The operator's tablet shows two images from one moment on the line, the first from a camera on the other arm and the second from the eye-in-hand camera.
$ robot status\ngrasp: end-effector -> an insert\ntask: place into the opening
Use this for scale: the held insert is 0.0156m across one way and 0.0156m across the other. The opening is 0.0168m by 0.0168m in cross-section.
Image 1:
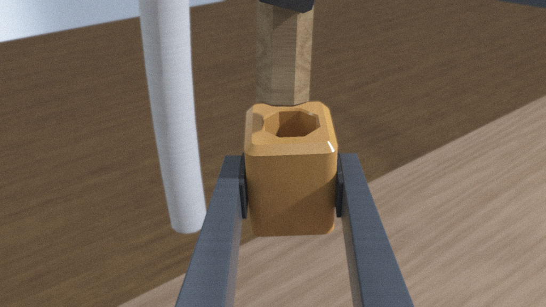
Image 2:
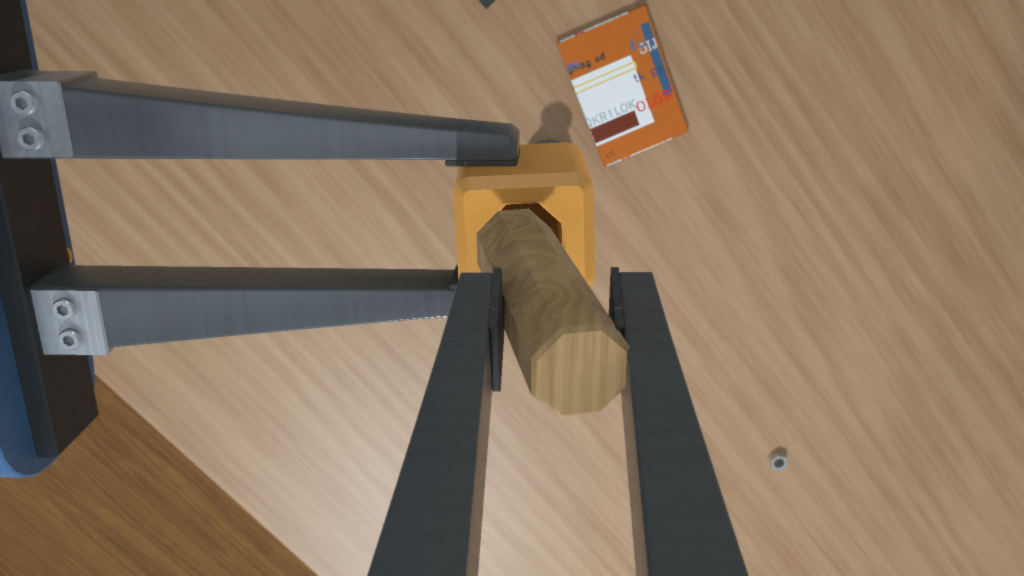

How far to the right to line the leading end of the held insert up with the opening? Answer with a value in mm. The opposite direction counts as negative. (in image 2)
2.3

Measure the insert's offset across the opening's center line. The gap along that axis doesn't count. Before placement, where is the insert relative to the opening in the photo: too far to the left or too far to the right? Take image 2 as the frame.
It's too far to the left.

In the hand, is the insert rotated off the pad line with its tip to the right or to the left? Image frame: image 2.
Left

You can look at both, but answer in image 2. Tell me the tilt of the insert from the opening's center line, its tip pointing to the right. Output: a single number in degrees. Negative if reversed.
-10

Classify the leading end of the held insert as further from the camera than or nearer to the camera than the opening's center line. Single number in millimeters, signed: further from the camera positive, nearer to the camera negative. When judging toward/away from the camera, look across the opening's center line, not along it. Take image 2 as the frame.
-2.4

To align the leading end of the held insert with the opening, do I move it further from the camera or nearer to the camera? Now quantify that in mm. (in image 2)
2.4 mm further

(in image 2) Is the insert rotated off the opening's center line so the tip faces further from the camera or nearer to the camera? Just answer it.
Nearer

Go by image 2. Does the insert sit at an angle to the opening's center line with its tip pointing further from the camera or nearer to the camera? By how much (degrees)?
3° nearer
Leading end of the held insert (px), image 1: (282, 99)
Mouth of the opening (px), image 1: (290, 122)
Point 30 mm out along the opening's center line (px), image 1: (288, 29)
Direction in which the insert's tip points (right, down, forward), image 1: [-0.02, 0.92, 0.39]
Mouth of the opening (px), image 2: (523, 241)
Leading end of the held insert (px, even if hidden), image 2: (513, 244)
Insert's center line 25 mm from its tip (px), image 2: (538, 291)
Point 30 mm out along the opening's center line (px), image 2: (526, 289)
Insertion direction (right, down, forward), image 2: [0.00, -0.35, 0.94]
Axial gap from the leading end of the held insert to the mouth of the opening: 9.2 mm
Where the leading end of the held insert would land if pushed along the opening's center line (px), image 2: (513, 231)
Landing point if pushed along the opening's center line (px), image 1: (282, 125)
